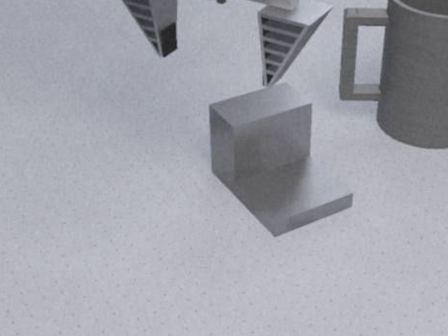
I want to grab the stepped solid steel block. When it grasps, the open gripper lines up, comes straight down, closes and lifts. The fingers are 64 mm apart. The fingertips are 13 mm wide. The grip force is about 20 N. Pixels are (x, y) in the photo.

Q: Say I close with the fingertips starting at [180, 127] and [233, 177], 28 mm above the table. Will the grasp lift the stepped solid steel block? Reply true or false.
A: false
